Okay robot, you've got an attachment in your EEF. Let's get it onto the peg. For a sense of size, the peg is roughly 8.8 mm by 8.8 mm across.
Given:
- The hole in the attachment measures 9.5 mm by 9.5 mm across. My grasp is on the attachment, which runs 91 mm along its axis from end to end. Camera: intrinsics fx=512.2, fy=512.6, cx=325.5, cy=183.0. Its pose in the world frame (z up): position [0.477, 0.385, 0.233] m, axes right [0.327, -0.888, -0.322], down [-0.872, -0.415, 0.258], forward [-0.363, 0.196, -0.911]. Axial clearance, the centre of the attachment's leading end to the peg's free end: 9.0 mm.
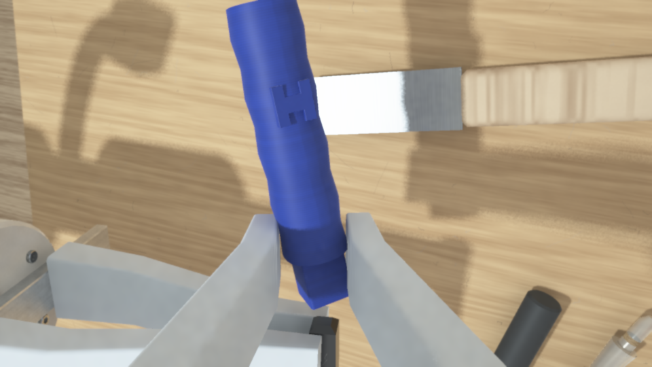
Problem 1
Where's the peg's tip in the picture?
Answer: (324, 320)

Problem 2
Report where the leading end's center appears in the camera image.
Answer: (325, 294)

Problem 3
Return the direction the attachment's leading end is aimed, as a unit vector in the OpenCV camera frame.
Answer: [0.20, 0.94, 0.29]

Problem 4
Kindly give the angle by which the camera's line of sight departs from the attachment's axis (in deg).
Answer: 61 degrees

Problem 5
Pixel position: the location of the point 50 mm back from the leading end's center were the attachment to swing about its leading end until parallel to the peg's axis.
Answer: (324, 145)

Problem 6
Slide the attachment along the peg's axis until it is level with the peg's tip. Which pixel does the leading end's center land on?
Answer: (325, 317)

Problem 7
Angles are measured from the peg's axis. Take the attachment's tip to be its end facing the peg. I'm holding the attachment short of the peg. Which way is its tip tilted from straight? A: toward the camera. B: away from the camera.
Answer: A

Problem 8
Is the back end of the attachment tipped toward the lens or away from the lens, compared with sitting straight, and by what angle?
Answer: Away from the lens, 3°

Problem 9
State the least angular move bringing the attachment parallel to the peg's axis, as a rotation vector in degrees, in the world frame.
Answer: [1, 1, -11]

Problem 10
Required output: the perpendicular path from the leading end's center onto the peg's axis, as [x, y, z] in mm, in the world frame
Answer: [0.0, -0.3, 1.9]

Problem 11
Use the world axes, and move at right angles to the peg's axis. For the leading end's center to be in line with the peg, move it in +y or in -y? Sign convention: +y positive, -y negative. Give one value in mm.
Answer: -0.3

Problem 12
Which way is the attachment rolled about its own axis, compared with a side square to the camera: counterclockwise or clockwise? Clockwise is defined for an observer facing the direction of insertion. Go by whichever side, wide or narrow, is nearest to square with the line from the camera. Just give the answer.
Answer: Counterclockwise

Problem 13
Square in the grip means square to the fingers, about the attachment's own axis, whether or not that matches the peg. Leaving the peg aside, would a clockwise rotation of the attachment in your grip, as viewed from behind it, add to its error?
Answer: No

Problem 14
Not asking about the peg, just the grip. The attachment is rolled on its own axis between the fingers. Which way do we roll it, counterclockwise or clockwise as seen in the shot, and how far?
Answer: Clockwise, 20°

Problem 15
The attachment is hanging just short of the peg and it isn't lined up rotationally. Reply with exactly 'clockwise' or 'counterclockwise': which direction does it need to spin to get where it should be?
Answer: clockwise

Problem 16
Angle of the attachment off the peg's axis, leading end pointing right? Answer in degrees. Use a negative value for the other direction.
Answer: 11

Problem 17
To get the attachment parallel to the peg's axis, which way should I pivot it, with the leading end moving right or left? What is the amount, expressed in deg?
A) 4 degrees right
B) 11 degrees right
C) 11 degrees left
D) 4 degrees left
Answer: C
